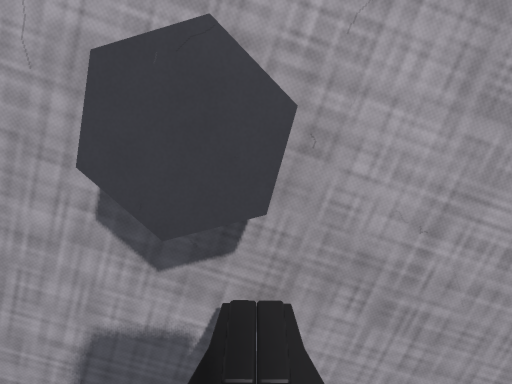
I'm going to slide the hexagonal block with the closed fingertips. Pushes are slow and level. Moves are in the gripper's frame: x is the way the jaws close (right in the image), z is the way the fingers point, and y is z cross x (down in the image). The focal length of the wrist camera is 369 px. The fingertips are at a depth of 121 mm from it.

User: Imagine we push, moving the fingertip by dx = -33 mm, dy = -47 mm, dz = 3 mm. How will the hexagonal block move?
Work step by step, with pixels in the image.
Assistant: The push goes from (256, 321) to (146, 183).
In the image, it goes mostly up.
The center of mass is at (194, 129). Projected to the push's height, it's at (197, 126).
The push's line passes left of the center of mass.
Pushing up, left of the center of mass, turns it clockwise.
Answer: It slides, and turns clockwise by about 30° (seen from above).
